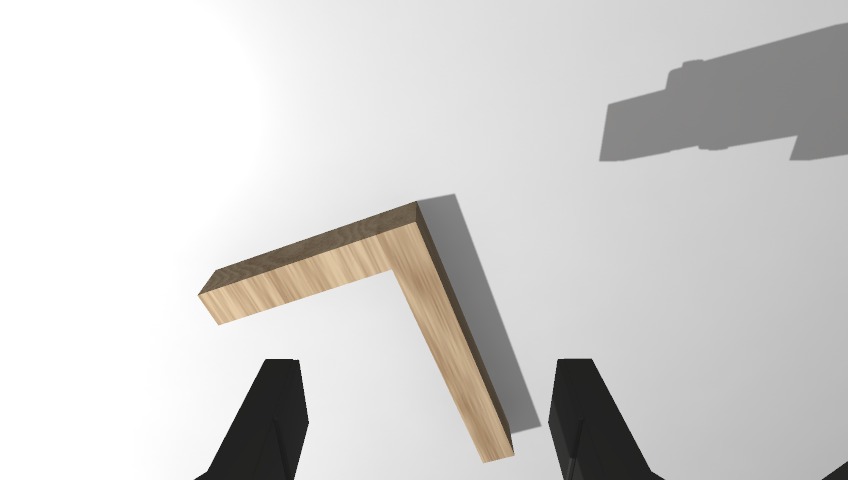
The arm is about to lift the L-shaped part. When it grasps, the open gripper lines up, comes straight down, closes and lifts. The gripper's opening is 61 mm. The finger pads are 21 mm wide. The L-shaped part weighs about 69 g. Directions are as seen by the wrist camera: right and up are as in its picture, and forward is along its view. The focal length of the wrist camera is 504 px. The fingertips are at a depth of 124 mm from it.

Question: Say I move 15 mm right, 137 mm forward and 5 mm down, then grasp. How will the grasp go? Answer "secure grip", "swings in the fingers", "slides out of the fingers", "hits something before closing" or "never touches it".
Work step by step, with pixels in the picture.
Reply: Open fingertips: [395, 321] and [513, 320]
Their height above the table: 14 mm
Way in: clear.
The fingers overlap it by 9 mm from their tips.
Width at the pads: 27 mm
Once gripped, the pads press on it head-on.
Weight: about 69 g
Center of mass: [399, 318], 22 mm horizontally from the middle of where it's gripped
The pads can hold that.
Answer: secure grip

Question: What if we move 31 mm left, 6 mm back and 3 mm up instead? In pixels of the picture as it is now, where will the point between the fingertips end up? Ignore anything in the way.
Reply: [295, 388]

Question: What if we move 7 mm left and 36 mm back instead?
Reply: [389, 453]

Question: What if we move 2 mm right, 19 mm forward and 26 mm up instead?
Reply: [434, 279]
